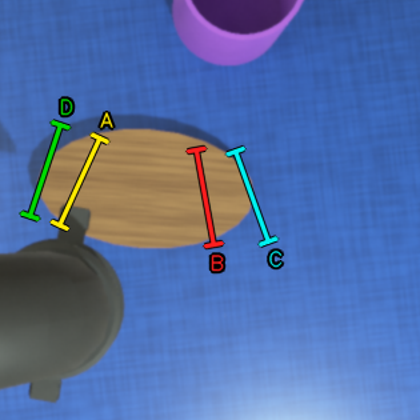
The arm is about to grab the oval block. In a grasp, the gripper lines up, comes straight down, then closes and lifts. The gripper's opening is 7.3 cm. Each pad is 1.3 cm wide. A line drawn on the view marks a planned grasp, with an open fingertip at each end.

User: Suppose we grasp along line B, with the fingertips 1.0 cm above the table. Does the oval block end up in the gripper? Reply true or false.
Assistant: false
